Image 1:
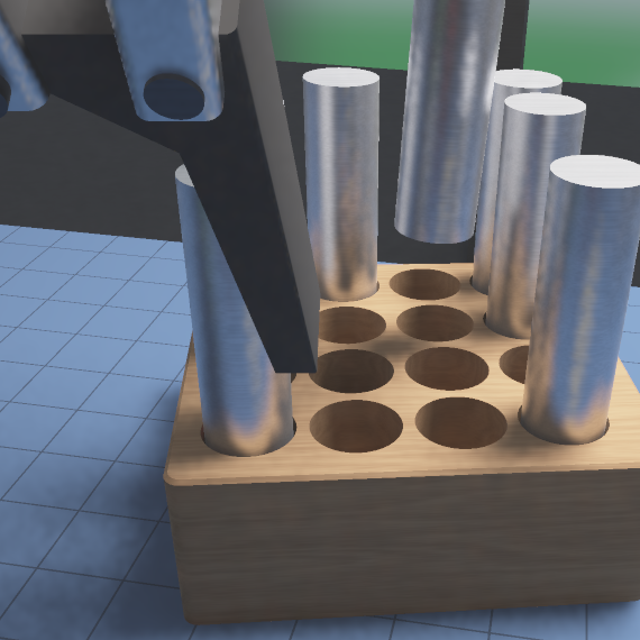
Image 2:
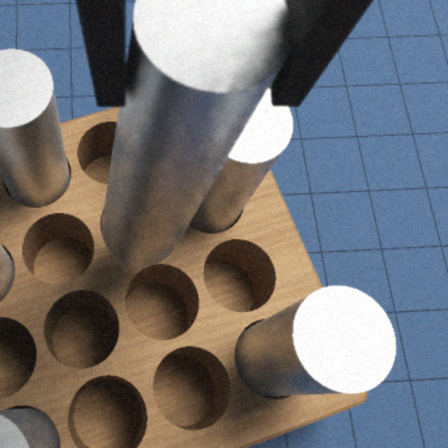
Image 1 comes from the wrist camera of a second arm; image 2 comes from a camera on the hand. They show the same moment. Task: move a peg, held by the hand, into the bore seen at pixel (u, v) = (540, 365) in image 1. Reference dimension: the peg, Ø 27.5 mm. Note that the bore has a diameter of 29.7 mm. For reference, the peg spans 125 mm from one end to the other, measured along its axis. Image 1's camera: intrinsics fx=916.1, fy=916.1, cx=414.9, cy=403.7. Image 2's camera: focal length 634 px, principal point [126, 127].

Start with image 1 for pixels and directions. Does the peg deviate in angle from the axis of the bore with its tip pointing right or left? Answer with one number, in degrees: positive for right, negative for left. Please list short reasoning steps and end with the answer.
Tip at [434, 227]
50 mm back along its center line: [450, 78]
If it were straight, that would be at [441, 78]
The difference has a component of 9.3 px right
At about 3.17 px/mm, that's 9.3 / 3.17 = 2.9 mm
Its tail end leans asin(2.9 / 50) = 3° that way, so its tip points left
Answer: -3

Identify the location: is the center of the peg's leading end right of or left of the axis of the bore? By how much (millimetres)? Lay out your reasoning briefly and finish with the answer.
Tip at [434, 227], bore at [540, 365]
Gap along the axis ≈ 43.6 mm
Pushed straight in, it lands at [428, 338]
Its miss has a component of 113.6 px left
Scale that way ≈ 2.76 px/mm
Offset = 113.6 / 2.76 = 41.2 mm
Answer: left, 41.2 mm

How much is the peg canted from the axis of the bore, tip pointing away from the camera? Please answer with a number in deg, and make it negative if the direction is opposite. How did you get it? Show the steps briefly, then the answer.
Tip at [434, 227]
50 mm back along its center line: [450, 78]
If it were straight, that would be at [441, 78]
The difference has a component of 0.9 px away from the camera
At about 0.82 px/mm, that's 0.9 / 0.82 = 1.1 mm
Its tail end leans asin(1.1 / 50) = 1° that way, so its tip points towards the camera
Answer: -1

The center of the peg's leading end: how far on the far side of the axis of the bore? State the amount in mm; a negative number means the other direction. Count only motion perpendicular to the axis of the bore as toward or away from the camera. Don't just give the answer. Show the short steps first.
Image 1: tip at [434, 227], bore at [540, 365]
Image 2: tip at [140, 227], bore at [239, 274]
Let g be the gap along the axis, d the offset away from image 1's camera, and s the offset to the right in image 1
s ≈ -41.1 mm
In image 1 it looks 42.6 mm out along the axis: 0.86 g + 0.5 d + 0.04 s = 42.6
In image 2 it looks -34.7 mm across the axis (down is positive): -0.8 d + 0.59 s = -34.7
Solving: g = 43.9 mm, d = 13.1 mm
Answer: 13.1
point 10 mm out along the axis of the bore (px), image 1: [543, 340]
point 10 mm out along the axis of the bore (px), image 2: [244, 270]
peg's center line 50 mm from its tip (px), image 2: [158, 176]
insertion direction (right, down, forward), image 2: [-0.02, 0.40, 0.92]
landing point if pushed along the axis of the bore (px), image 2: [136, 254]

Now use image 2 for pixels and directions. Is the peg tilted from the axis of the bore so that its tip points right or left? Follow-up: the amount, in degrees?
left, 3°

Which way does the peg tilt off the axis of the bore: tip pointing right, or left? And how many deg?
left, 3°
